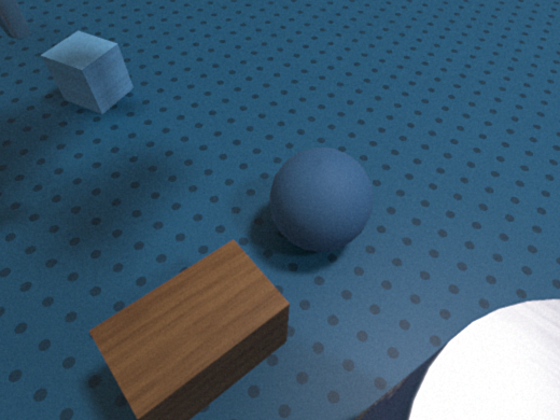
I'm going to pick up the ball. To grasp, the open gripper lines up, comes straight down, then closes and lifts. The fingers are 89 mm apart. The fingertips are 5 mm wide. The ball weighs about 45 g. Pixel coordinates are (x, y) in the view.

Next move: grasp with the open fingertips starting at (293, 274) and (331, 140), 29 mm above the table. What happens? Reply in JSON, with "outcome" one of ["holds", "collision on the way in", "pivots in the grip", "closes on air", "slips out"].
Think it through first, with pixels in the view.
Way in: clear.
The fingers overlap it by 24 mm from their tips.
Width at the pads: 51 mm
Once gripped, the pads press on it about 15° from head-on.
Weight: about 45 g
Center of mass: (320, 200), 3 mm horizontally from the middle of where it's gripped
The pads can hold that.
Answer: {"outcome": "holds"}
